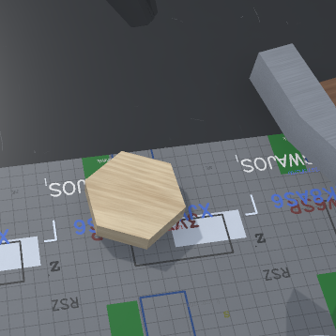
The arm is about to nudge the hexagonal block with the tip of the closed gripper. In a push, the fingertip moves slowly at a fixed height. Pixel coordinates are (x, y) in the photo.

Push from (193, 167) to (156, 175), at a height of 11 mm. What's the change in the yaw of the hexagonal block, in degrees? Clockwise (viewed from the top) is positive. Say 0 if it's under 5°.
-20
